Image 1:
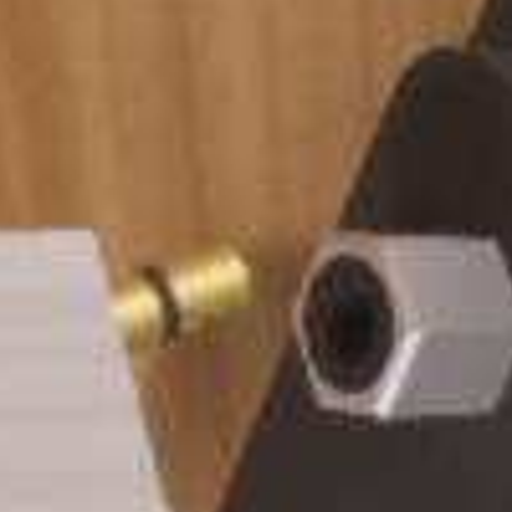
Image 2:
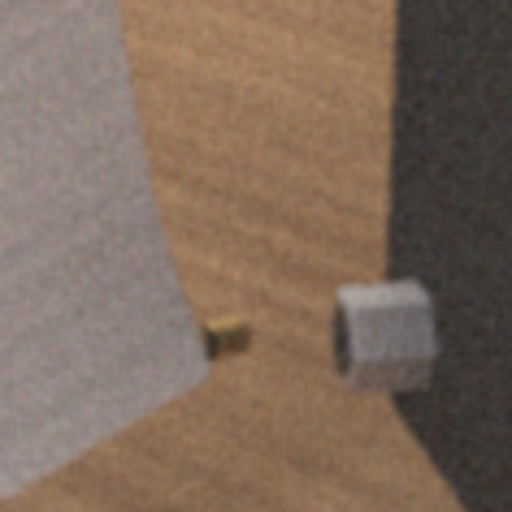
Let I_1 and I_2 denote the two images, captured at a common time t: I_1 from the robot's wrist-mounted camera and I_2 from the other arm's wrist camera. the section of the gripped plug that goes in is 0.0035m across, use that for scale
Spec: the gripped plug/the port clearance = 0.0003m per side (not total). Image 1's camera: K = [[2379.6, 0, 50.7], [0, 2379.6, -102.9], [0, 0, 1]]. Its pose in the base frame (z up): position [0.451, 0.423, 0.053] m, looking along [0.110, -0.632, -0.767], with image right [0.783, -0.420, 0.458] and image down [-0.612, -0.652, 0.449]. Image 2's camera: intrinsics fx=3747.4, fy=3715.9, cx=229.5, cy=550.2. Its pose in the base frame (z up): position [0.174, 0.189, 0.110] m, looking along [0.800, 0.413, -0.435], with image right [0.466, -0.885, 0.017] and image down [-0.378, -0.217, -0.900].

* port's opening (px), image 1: (348, 323)
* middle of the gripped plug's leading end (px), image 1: (238, 272)
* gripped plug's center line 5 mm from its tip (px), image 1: (147, 306)
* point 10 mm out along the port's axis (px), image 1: (188, 326)
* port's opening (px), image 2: (341, 341)
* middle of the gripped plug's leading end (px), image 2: (245, 334)
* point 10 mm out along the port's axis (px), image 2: (236, 349)
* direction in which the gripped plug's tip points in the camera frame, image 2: [0.82, -0.22, 0.53]
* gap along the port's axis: 8.4 mm
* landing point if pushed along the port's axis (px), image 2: (332, 327)
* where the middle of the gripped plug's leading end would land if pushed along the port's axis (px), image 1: (371, 272)
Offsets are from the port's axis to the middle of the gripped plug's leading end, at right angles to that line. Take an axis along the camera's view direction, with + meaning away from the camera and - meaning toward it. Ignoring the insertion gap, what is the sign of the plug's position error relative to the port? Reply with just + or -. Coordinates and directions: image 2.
+
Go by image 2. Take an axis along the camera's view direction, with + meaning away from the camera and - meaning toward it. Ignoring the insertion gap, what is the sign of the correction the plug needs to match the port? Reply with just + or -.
-
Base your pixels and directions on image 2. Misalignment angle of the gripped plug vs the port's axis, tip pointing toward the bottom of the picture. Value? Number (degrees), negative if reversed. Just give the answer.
-8
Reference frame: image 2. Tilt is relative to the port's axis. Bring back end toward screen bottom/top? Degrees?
Toward screen top, 8°
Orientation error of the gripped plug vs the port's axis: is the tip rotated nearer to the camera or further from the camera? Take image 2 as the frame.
further
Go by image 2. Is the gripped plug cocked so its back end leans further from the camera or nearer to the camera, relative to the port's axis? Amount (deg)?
20 degrees nearer
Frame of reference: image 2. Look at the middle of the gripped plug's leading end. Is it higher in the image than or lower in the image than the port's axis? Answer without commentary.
higher
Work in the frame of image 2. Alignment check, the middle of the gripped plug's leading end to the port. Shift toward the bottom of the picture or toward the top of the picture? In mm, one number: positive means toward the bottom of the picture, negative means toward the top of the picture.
1.3
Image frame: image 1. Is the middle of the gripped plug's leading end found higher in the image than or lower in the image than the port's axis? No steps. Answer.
higher
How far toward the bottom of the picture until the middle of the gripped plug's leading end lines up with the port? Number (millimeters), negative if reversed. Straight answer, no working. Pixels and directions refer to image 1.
2.5
